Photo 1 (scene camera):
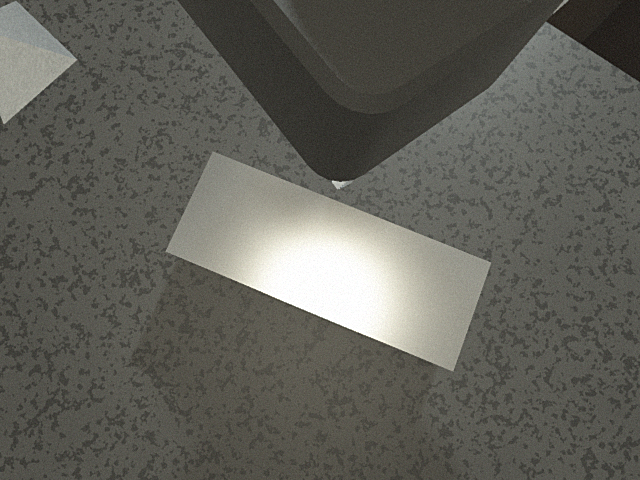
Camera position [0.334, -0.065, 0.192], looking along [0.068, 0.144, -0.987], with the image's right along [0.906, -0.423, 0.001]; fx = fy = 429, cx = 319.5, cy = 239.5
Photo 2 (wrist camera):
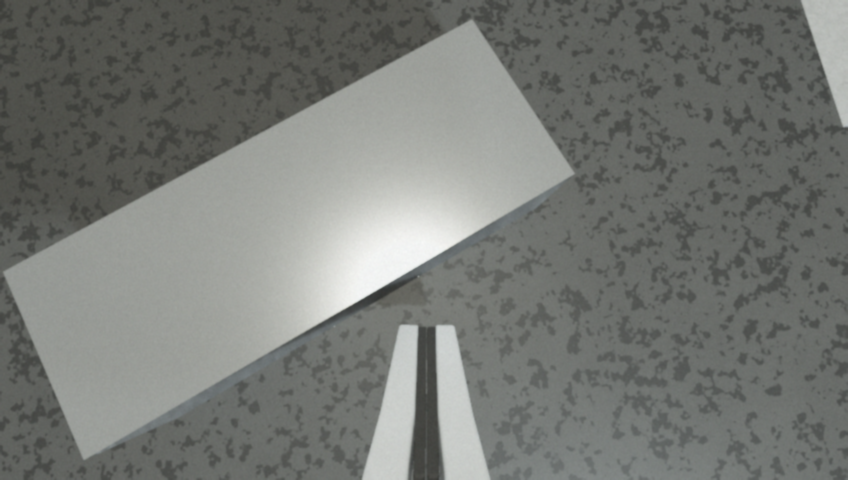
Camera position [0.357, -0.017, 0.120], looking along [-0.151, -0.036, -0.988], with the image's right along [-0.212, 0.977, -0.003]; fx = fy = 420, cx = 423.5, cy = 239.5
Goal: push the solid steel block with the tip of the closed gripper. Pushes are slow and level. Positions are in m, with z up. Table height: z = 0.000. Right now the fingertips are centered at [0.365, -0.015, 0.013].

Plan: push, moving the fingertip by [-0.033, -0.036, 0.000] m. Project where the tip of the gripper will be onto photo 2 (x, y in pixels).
[318, 182]

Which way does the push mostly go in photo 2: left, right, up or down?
up

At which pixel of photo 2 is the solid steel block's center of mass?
[313, 234]

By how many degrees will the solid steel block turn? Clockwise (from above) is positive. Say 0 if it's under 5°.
-25

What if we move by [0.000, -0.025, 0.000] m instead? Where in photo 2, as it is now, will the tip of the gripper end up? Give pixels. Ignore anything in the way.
[327, 318]
